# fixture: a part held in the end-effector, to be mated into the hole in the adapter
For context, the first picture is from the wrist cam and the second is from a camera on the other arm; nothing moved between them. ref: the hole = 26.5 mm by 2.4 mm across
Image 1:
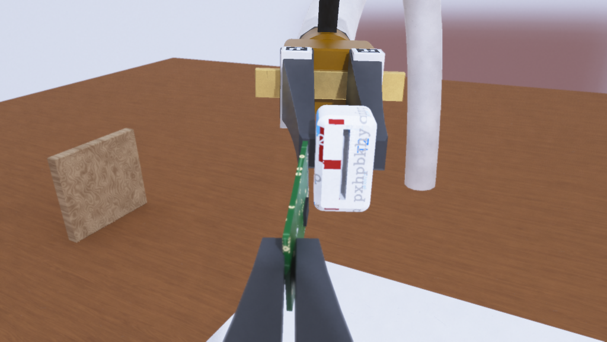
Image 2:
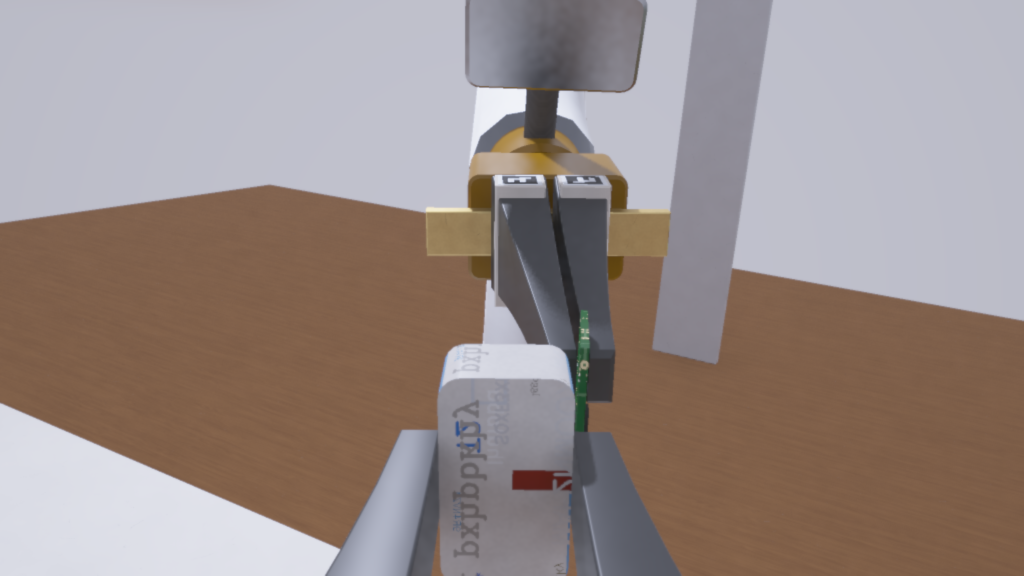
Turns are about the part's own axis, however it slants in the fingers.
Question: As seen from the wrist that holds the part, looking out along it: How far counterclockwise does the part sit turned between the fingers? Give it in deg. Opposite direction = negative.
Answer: 3

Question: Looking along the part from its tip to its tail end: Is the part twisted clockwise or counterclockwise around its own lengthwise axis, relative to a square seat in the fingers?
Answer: Clockwise

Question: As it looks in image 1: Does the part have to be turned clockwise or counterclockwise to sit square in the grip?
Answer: Clockwise

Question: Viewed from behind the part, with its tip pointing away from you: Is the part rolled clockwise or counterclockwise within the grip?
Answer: Counterclockwise

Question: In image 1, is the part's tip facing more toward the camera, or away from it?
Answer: Away
